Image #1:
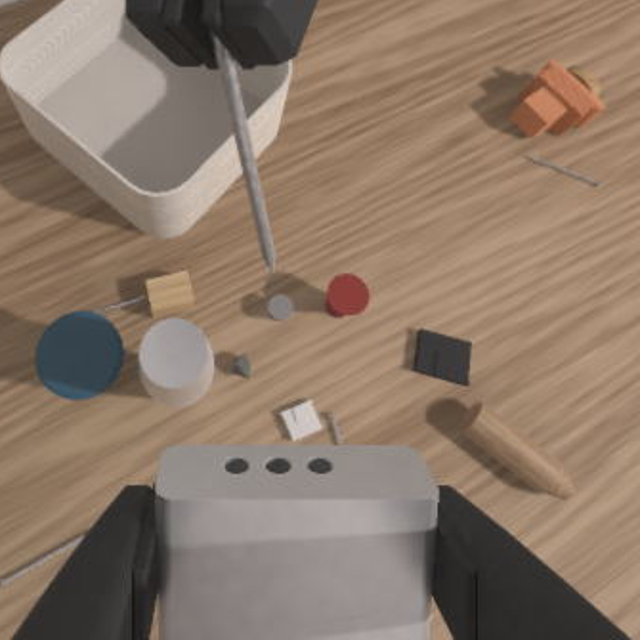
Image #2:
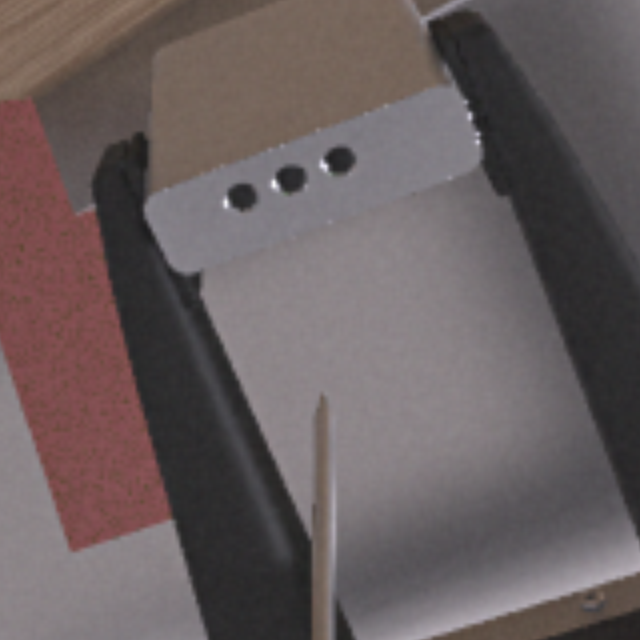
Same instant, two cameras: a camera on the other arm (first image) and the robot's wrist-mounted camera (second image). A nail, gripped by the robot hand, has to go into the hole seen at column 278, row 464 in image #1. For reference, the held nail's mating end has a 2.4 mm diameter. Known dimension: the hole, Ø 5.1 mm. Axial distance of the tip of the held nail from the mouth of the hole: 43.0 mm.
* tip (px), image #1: (272, 273)
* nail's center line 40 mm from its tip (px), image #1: (223, 53)
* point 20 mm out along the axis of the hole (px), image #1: (279, 372)
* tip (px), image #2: (323, 392)
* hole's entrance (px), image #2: (290, 180)
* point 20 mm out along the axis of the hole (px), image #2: (301, 245)
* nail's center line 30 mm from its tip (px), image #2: (322, 629)
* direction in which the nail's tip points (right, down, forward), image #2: [0.08, -0.66, 0.75]
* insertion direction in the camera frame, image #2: [-0.01, -0.36, 0.93]
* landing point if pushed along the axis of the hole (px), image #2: (295, 225)
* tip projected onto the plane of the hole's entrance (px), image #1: (269, 491)
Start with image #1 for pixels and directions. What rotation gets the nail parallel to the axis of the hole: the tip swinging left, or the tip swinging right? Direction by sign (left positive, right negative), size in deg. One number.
11
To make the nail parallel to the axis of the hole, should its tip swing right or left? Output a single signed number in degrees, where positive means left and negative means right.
11
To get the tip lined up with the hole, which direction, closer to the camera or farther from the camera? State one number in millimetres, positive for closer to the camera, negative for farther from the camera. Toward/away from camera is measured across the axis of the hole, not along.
-8.2
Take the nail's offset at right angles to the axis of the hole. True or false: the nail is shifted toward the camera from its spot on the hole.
True
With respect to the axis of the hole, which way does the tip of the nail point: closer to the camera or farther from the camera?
farther
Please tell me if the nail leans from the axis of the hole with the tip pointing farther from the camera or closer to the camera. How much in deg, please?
farther, 18 degrees
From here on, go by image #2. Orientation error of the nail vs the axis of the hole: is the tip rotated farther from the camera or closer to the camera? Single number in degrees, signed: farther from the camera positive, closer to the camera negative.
-19
